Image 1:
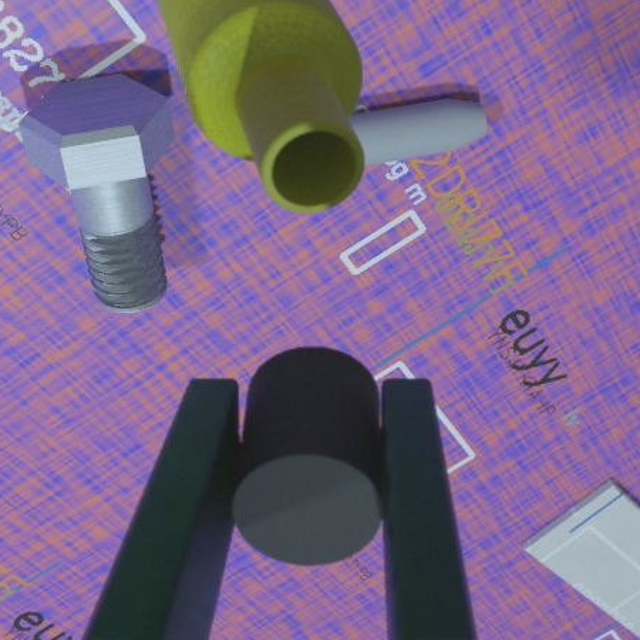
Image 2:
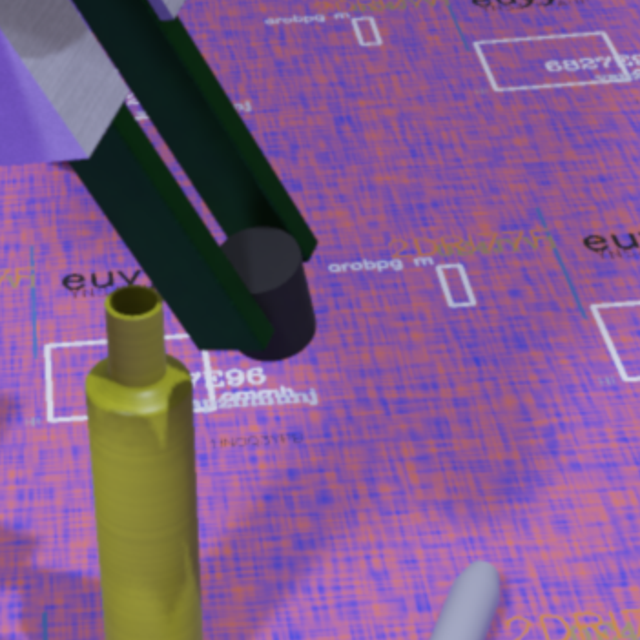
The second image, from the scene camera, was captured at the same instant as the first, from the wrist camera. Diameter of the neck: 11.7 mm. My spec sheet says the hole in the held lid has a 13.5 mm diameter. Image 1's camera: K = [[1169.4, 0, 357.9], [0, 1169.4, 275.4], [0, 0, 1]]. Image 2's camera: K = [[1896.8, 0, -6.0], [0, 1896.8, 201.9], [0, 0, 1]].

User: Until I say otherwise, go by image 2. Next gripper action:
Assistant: Swing the held lid's tail end 10 deg to the right and 12 deg away from the viewer, pivoting on its leading end. Shift the held lid 27 mm to the left and 15 mm away from the viewer. Then push it straight on.
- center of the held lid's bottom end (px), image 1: x=313, y=398
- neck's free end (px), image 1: x=314, y=169
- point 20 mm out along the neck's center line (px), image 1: x=360, y=272
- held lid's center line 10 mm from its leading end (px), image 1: x=310, y=452
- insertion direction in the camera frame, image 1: [-0.25, -0.57, 0.78]
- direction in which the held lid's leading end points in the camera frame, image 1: [0.00, -0.53, 0.85]
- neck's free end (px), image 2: x=133, y=301
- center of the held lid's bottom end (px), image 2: x=273, y=329
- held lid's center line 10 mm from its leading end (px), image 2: x=264, y=294
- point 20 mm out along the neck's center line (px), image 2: x=128, y=217
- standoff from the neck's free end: 3 mm
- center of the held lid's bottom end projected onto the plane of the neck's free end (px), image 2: x=274, y=342
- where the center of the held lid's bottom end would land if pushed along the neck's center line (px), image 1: x=307, y=381
